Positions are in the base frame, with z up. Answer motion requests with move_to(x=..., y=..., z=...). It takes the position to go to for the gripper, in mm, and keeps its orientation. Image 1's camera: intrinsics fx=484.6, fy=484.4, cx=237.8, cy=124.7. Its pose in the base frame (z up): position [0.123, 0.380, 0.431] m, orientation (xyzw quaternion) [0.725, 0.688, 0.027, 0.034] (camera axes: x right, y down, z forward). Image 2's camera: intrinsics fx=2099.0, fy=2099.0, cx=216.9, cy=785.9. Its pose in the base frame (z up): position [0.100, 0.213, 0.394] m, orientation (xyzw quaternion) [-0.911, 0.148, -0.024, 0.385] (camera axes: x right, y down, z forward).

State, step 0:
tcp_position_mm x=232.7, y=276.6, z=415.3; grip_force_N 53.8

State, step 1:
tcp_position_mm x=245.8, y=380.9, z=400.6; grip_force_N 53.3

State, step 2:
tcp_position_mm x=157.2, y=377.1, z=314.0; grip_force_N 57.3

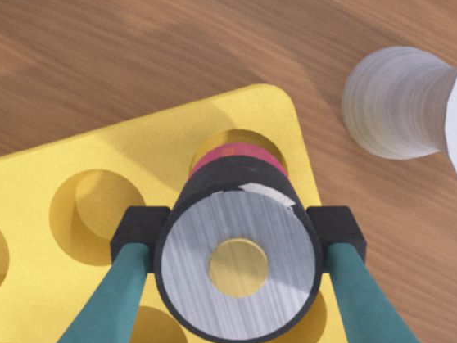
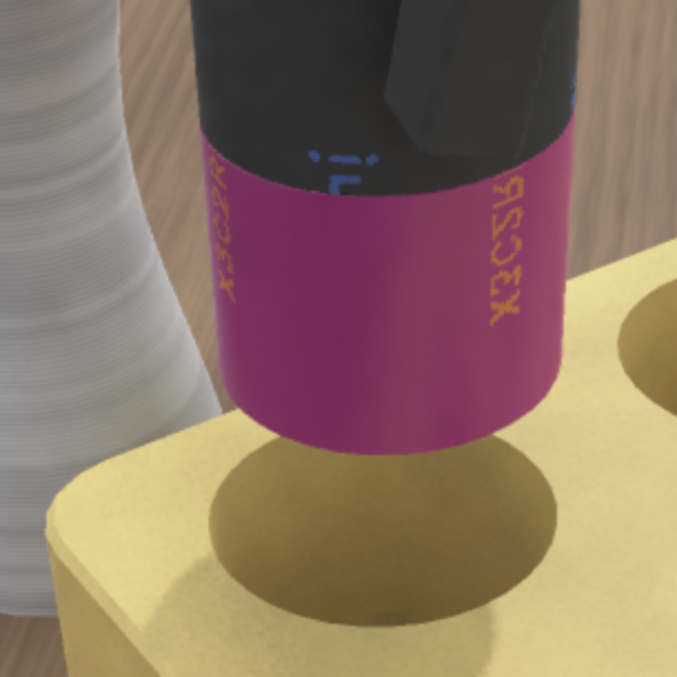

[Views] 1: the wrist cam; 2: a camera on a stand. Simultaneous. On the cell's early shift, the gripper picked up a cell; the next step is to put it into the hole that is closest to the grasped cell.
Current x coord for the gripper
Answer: 157.2 mm
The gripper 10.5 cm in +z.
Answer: move_to(x=157.2, y=377.1, z=419.0)
